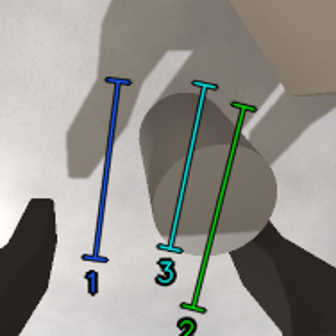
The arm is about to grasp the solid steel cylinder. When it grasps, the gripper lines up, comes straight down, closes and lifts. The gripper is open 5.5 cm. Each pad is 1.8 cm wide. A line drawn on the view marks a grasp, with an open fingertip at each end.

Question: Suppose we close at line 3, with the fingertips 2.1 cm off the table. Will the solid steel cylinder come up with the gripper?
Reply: Yes
